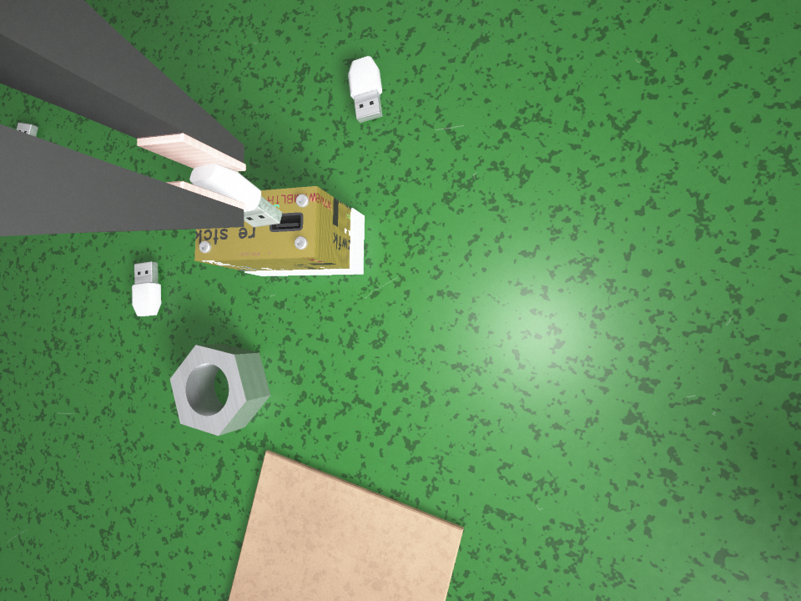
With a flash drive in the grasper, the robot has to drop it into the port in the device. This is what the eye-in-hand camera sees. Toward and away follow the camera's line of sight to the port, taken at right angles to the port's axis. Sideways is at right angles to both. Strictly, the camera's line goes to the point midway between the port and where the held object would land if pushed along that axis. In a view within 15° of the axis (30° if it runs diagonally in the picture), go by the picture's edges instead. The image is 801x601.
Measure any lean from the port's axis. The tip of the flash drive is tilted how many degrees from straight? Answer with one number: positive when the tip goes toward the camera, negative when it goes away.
+15.8°
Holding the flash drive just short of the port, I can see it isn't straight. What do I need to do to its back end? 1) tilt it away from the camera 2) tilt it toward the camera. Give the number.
2
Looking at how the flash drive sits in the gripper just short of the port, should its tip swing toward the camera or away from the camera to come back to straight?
Its tip should swing 15.8° away from the camera.
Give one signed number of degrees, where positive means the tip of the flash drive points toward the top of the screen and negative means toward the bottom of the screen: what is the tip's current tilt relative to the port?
-11.0
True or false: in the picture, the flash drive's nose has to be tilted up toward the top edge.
True
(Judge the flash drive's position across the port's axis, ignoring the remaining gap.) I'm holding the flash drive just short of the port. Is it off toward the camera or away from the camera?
It's off toward the camera.
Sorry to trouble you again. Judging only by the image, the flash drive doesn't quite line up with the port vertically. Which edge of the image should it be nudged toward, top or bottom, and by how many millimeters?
Top, 1.8 mm
